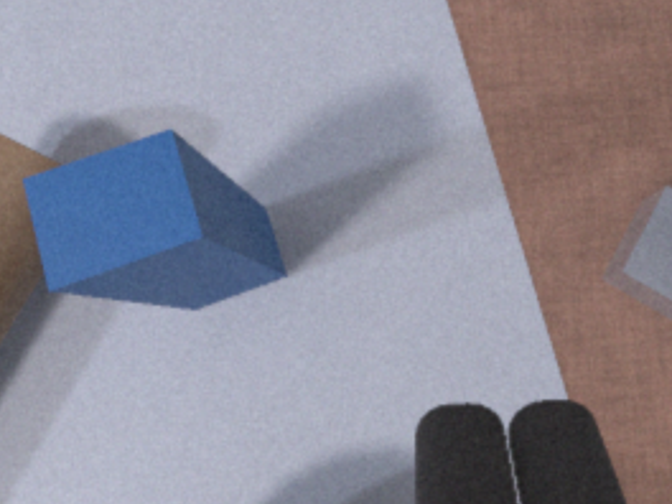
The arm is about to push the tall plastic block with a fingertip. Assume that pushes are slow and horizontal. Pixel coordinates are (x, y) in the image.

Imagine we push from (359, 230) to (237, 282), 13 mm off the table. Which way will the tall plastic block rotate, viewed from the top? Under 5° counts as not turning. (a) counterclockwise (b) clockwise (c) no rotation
b
